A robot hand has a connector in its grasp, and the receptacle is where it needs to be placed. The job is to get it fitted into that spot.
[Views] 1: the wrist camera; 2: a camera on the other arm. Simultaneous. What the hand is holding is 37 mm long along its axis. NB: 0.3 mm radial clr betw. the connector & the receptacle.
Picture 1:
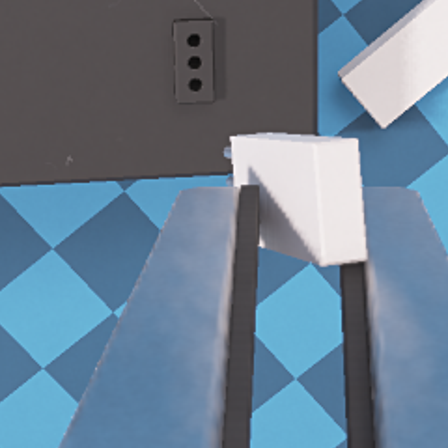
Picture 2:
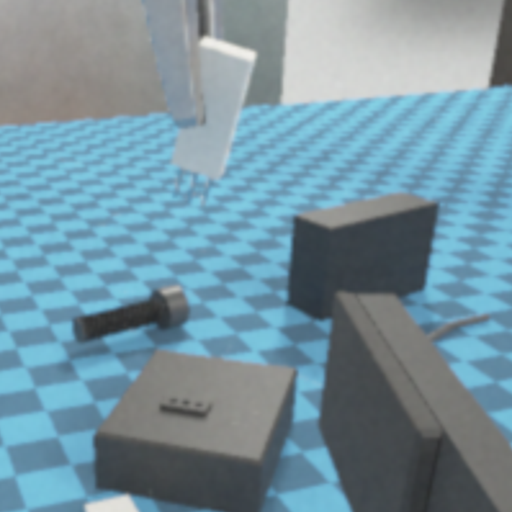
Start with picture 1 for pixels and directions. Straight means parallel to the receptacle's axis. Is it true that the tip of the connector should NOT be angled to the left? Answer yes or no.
yes
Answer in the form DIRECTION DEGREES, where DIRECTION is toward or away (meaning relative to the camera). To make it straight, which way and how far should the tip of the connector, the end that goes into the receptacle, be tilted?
toward 12
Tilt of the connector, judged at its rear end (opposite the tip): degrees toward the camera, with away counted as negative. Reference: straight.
12°
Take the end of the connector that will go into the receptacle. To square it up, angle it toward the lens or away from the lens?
Toward the lens
